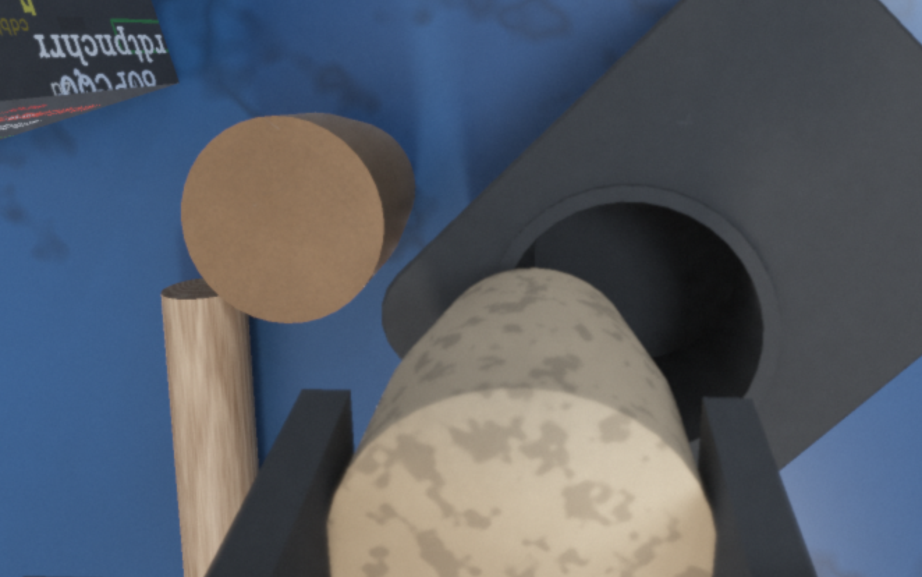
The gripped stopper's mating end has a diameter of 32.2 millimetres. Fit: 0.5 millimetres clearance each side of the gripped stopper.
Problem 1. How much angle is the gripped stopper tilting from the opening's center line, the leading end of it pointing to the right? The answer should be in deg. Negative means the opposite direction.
-7
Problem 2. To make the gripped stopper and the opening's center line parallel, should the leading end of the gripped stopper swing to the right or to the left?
right
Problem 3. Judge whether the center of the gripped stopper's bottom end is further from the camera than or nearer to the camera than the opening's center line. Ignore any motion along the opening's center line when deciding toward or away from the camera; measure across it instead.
further
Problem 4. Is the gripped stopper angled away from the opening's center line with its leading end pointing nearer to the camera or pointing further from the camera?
nearer
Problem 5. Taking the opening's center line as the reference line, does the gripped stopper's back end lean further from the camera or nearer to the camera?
further
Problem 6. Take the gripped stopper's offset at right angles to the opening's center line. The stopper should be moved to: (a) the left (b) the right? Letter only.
b
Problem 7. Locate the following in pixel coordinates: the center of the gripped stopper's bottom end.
[533, 358]
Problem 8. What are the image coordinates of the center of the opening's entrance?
[629, 330]
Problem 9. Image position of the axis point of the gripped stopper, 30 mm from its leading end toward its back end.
[522, 529]
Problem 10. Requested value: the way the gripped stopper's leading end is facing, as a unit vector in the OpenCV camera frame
[0.02, -0.30, 0.95]
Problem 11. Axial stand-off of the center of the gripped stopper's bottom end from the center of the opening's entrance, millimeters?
3 mm
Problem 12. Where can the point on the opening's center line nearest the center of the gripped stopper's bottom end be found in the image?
[629, 340]
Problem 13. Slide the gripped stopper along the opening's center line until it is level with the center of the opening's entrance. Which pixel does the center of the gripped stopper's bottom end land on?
[537, 349]
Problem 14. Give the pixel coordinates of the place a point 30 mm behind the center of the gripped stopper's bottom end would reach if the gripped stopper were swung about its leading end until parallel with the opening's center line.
[490, 480]
